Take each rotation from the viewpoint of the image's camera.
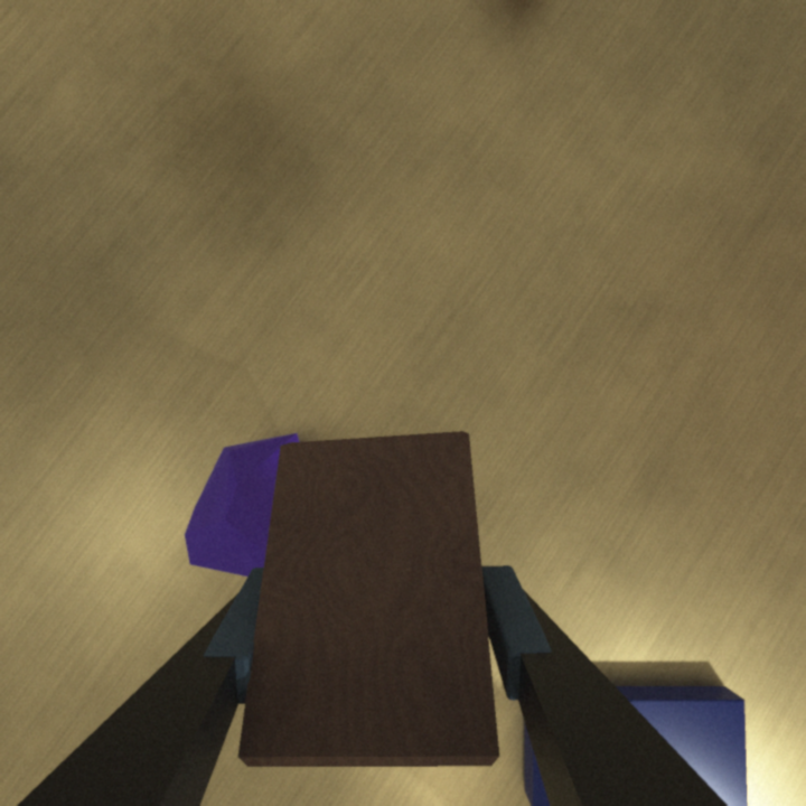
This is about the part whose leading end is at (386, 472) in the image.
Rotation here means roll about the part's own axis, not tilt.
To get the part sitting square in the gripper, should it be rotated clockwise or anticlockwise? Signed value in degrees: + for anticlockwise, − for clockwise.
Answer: -7
